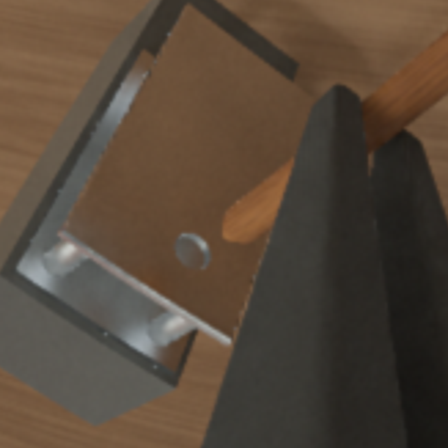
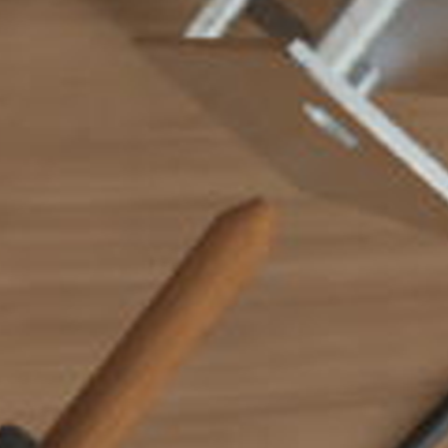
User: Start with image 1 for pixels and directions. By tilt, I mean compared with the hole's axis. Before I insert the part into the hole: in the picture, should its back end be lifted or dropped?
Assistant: Dropped
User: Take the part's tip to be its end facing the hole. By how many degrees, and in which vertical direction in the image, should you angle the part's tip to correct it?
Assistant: 1.6° up
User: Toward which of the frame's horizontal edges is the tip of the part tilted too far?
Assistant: Toward the bottom edge
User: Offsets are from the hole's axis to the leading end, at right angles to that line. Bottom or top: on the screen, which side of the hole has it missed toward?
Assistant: bottom
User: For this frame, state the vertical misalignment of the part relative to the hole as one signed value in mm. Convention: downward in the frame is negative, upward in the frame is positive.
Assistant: -1.0 mm
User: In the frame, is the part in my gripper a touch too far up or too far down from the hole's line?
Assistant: down
